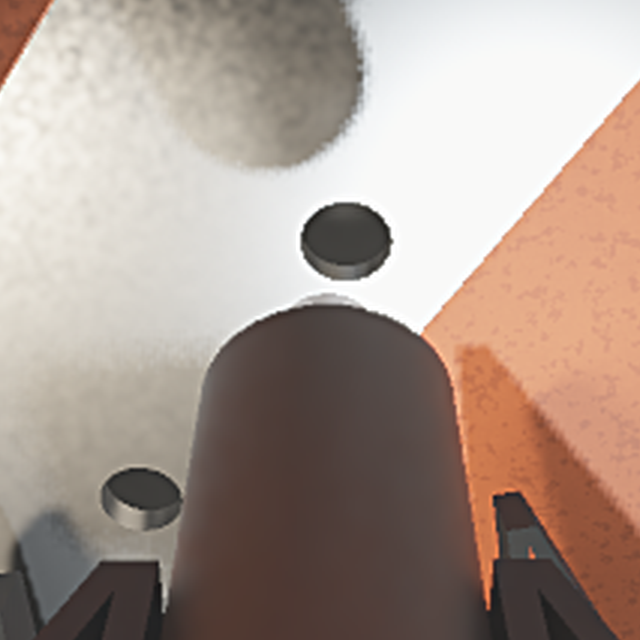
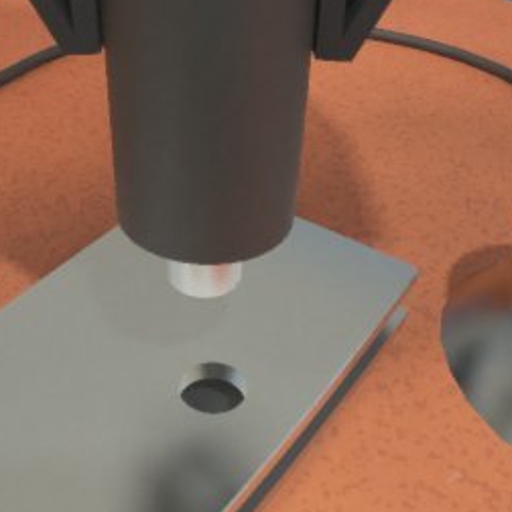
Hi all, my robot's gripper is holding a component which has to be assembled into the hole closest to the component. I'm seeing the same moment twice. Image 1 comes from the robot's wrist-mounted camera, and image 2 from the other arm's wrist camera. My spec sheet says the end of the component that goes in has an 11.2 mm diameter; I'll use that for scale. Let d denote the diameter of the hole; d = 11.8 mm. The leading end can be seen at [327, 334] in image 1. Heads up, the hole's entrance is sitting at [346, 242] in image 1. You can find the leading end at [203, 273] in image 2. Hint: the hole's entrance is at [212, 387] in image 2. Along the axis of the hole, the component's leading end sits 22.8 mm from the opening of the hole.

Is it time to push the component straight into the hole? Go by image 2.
Not yet. Shift the component 2.0 mm right and 1.9 mm closer to the camera. Then guide it straight in.
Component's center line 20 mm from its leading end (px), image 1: [327, 470]
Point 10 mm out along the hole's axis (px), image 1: [346, 284]
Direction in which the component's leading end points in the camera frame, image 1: [-0.02, -0.47, 0.88]
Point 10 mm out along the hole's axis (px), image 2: [214, 344]
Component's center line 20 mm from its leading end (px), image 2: [206, 157]
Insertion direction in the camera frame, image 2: [0.07, 0.70, 0.71]
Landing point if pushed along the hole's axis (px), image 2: [201, 378]
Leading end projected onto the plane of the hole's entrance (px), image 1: [330, 229]

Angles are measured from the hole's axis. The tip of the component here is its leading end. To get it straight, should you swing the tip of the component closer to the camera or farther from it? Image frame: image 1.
farther

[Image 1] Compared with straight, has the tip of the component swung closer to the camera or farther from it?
closer
